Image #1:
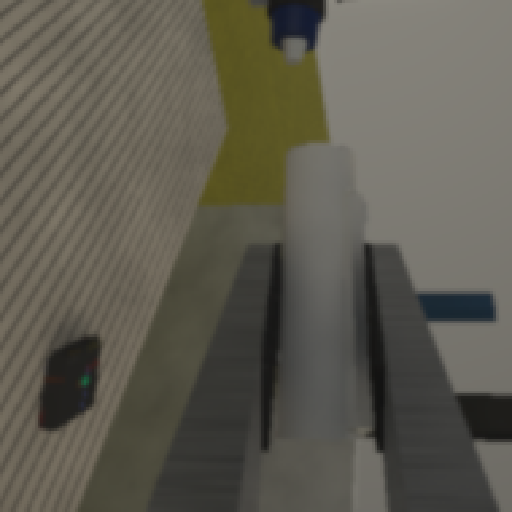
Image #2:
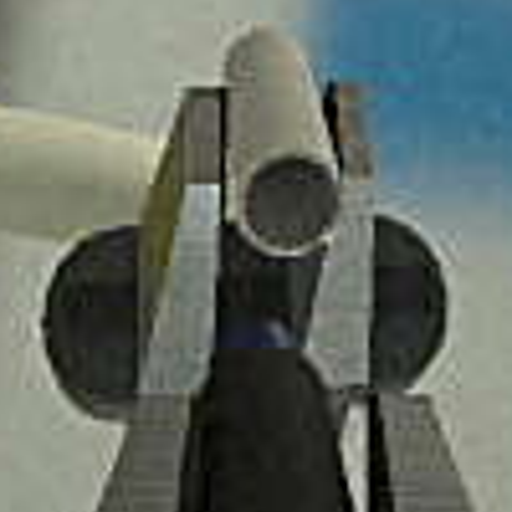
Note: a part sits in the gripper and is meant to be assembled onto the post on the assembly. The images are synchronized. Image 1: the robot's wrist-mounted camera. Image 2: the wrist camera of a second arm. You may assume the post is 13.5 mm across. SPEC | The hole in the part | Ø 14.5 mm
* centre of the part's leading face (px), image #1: x=320, y=153
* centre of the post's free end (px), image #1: x=292, y=61
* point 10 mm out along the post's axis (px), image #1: x=289, y=99
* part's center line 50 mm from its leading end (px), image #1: x=319, y=434
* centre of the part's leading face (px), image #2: x=290, y=203
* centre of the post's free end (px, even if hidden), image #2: x=250, y=339
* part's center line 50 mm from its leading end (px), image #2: x=265, y=71
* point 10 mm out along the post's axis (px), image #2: x=243, y=295
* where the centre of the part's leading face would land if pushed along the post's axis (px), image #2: x=310, y=279
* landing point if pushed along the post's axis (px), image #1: x=323, y=75
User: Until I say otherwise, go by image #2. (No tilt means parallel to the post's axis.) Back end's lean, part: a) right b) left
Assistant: a
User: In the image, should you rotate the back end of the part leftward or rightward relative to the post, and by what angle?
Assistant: Leftward, 2°
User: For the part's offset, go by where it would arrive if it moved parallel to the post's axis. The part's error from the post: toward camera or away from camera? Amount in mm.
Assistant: Toward camera, 6.0 mm.
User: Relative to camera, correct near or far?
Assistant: Far
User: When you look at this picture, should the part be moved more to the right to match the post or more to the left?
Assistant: left
